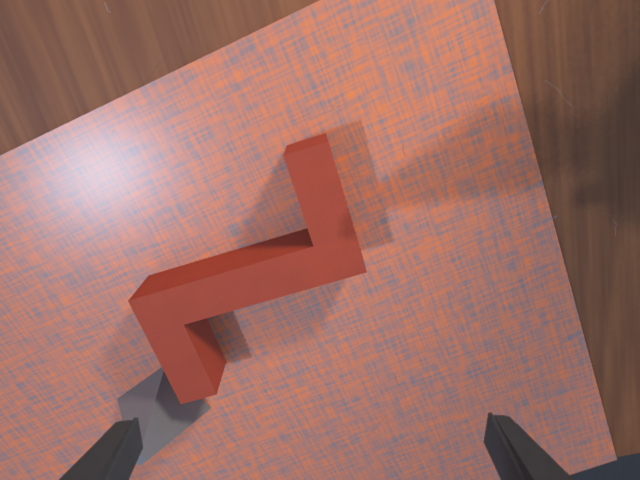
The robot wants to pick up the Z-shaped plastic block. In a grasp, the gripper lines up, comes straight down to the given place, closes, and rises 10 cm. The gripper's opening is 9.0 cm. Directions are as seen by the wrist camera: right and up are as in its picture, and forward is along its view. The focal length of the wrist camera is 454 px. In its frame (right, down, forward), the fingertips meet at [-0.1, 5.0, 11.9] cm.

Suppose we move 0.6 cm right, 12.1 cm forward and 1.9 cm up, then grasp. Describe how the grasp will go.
A finger hits the Z-shaped plastic block on the way in.

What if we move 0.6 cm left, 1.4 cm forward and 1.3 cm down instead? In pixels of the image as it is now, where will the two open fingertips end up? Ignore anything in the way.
[141, 455] and [448, 451]
